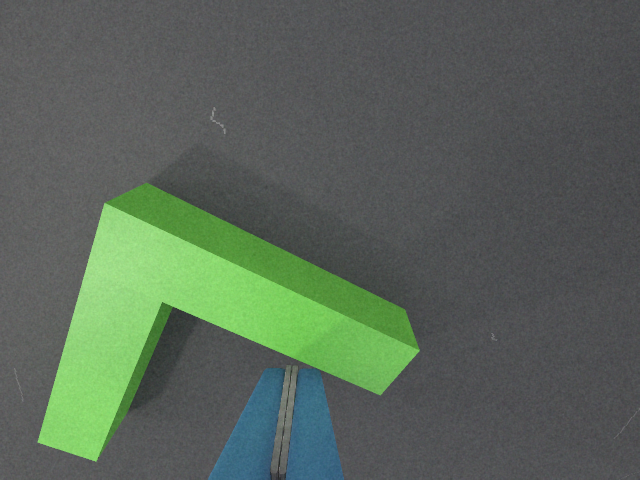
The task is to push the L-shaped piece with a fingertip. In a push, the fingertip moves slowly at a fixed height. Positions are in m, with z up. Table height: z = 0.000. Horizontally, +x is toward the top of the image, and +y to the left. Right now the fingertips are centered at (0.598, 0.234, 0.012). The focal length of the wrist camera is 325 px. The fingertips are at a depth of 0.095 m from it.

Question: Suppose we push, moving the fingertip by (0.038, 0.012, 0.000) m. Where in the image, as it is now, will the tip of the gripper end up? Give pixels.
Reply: (238, 270)

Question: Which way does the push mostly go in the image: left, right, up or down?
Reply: up

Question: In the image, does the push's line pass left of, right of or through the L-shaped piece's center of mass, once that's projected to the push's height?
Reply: Right of it

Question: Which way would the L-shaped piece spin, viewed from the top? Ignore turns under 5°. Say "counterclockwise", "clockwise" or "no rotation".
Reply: counterclockwise
